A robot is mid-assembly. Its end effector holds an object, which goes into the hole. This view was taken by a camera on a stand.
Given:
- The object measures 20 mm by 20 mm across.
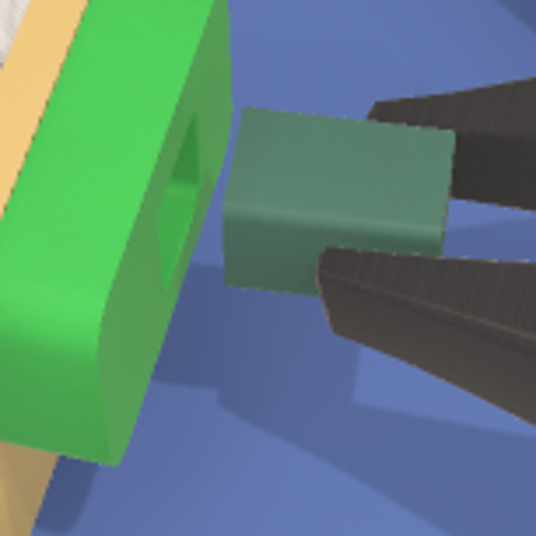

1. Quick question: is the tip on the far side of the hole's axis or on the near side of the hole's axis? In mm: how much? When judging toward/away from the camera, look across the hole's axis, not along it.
Can't tell exactly from this view: probably between 5.0 mm to the near side and 6.0 mm to the far side. A closer look or another angle would help.
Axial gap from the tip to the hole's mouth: 8.3 mm
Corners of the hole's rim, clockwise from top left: (196, 106), (201, 190), (164, 296), (157, 215)
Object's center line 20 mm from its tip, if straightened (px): (368, 223)
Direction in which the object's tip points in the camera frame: [-0.99, -0.12, 0.08]
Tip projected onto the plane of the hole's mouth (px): (179, 185)
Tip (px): (234, 196)
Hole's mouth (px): (180, 202)
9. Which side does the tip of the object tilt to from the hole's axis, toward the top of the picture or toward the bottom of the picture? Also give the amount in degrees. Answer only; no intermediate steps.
Down, 5°
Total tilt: 6°
